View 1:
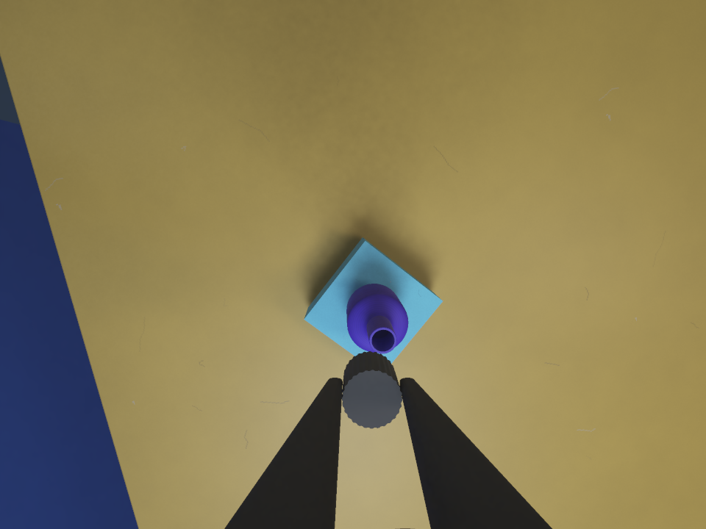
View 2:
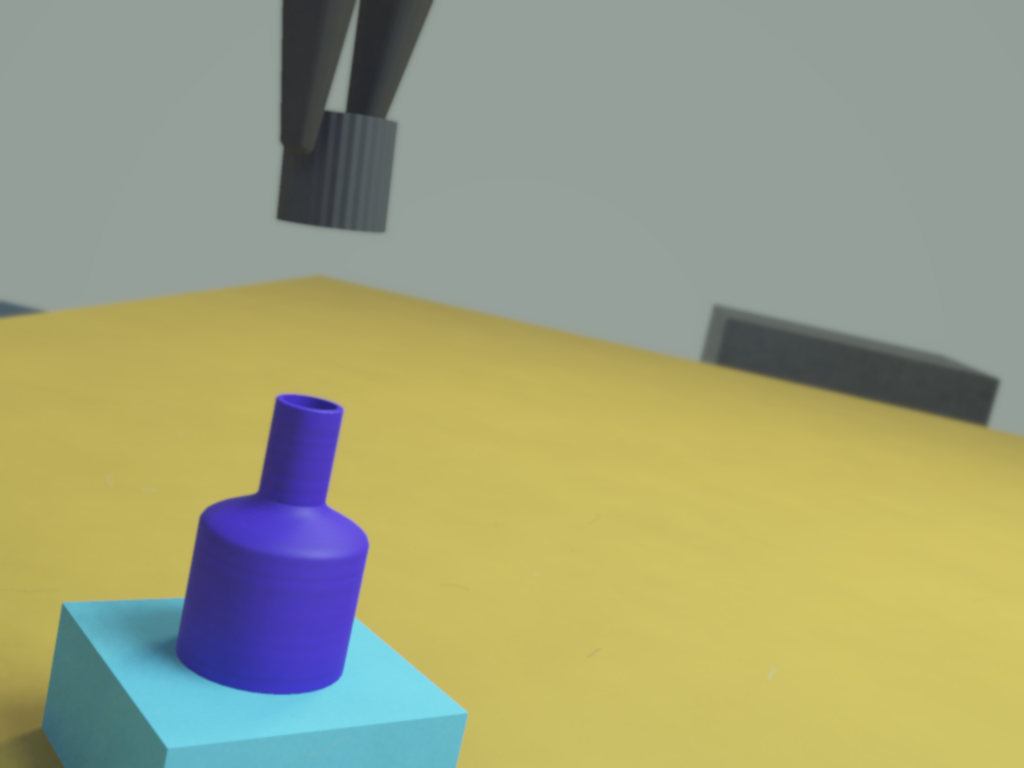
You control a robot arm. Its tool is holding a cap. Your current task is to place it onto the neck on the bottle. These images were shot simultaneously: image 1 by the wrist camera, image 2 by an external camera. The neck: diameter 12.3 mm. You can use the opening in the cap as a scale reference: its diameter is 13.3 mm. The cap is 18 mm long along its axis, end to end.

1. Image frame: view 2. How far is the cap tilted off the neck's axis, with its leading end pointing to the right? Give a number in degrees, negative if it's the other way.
+4.9
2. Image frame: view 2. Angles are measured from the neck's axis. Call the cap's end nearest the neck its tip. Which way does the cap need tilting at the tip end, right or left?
Left
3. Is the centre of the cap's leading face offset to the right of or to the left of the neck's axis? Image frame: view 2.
Left
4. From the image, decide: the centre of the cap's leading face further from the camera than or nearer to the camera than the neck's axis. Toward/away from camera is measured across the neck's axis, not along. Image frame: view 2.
Nearer
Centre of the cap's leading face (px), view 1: (369, 376)
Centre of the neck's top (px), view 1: (383, 340)
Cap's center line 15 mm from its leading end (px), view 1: (371, 394)
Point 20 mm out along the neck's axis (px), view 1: (388, 359)
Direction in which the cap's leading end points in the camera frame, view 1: [0.00, -0.08, 1.00]
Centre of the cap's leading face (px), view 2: (331, 225)
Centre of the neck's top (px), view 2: (310, 402)
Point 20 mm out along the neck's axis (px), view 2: (331, 293)
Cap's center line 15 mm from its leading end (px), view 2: (340, 135)
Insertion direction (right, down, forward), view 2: [-0.21, 0.97, 0.15]
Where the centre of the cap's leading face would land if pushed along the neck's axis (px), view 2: (295, 409)
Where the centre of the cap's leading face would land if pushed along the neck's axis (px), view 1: (364, 343)
